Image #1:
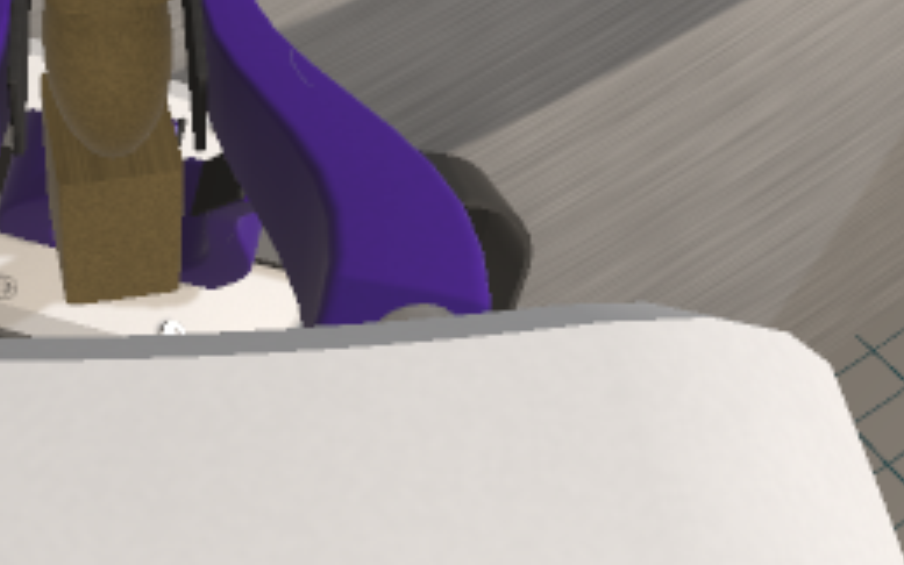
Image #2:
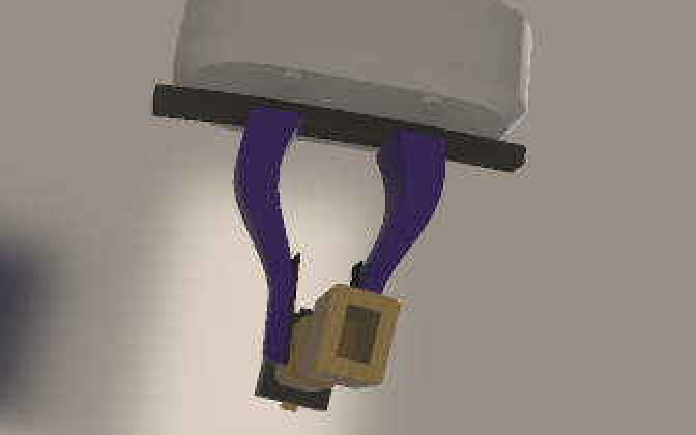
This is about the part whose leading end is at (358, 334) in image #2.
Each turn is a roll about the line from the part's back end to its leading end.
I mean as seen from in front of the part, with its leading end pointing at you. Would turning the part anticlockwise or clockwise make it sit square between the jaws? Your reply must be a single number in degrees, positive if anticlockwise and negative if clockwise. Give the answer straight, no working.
+8

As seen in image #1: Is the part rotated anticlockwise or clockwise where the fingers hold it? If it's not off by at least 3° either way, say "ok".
anticlockwise

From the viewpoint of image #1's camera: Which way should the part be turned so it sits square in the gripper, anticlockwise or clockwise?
clockwise

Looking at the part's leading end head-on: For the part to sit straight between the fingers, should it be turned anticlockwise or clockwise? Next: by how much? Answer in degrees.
8° anticlockwise
